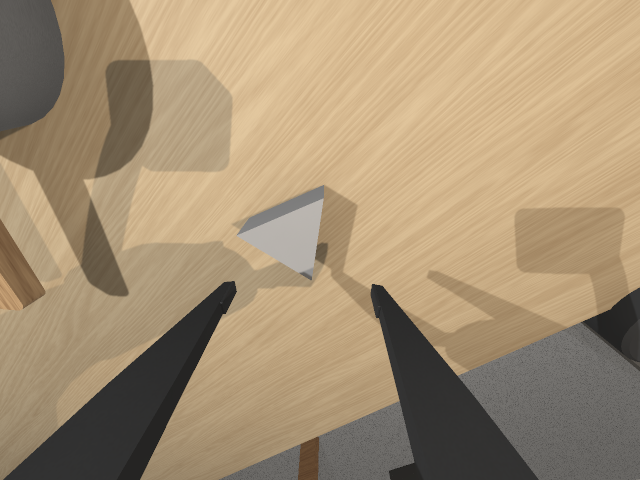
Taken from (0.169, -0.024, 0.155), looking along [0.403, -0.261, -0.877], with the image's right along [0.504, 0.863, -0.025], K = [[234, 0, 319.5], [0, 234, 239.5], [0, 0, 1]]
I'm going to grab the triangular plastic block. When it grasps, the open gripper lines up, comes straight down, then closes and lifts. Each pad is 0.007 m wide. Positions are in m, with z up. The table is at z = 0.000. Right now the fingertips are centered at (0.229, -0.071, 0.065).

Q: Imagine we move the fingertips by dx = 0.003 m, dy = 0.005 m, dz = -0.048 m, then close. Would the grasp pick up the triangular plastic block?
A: No

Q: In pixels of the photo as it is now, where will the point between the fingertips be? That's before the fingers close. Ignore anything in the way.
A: (318, 241)
